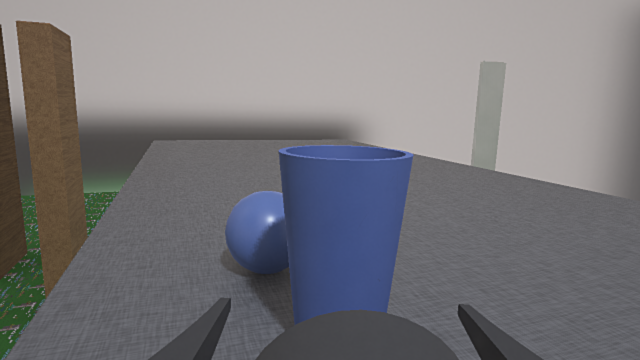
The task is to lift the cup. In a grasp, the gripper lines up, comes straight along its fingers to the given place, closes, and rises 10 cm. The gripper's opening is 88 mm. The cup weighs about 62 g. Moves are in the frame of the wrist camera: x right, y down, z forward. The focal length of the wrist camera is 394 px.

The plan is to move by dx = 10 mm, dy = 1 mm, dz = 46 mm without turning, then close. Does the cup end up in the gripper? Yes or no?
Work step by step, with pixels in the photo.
Open fingertips: [270, 276] and [445, 280]
Their height above the table: 42 mm
Way in: clear.
The fingers overlap it by 14 mm from their tips.
They meet a corner or a slope.
That's too steep for friction to hold.
Answer: No
